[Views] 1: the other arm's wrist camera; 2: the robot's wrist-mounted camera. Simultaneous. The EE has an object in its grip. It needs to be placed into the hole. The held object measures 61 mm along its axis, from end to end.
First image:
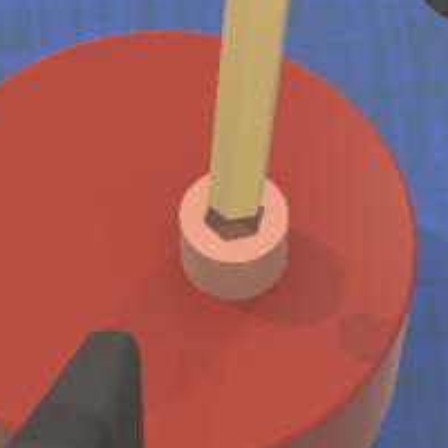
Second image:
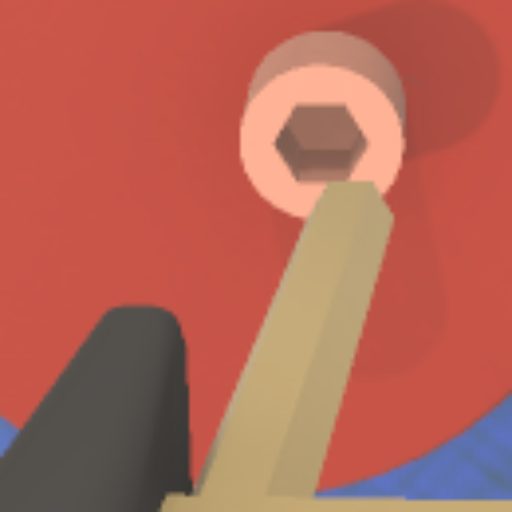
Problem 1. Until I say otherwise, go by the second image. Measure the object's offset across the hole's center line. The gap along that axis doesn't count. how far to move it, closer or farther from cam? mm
closer, 1.6 mm
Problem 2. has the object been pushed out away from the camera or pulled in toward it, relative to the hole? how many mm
pushed out away from the camera, 1.6 mm
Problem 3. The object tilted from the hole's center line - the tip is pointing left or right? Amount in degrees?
3 degrees right
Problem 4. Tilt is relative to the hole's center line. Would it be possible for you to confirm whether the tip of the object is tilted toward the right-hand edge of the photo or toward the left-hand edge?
It is tilted toward the right-hand edge.
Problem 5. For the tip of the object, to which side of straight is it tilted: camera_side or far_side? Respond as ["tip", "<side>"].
["tip", "far_side"]
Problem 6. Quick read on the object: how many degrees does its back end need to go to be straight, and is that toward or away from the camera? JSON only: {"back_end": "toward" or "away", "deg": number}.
{"back_end": "away", "deg": 7}
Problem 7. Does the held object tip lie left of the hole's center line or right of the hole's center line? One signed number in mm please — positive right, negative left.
2.3
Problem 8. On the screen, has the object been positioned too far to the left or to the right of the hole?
It has been positioned too far to the right.
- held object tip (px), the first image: (235, 200)
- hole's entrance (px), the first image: (234, 215)
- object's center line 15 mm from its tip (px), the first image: (248, 82)
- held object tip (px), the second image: (351, 216)
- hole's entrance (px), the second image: (321, 143)
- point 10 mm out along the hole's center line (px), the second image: (313, 201)
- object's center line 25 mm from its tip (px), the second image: (311, 328)
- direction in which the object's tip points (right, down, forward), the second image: [0.06, -0.28, 0.96]
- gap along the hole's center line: 7.2 mm
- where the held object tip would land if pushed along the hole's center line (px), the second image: (356, 174)
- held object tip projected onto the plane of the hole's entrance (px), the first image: (234, 242)
